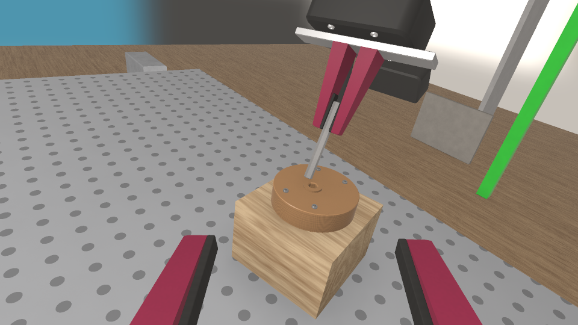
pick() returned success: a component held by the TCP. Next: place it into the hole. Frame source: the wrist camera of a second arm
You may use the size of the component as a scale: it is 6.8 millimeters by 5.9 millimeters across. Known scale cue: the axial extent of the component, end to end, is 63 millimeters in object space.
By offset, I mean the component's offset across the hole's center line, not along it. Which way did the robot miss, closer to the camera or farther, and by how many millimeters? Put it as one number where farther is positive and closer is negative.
+6 mm
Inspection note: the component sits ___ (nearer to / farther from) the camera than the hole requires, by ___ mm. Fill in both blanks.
Farther from, 6 mm
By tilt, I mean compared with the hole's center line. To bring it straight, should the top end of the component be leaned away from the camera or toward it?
Lean it 24.9 degrees toward the camera.
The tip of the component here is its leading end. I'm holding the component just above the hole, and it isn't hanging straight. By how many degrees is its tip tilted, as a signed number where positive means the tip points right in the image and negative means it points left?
-10.0°
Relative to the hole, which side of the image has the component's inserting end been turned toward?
Left
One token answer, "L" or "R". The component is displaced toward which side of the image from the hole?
L
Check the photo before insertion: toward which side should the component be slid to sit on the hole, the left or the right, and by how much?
The right, 5 mm
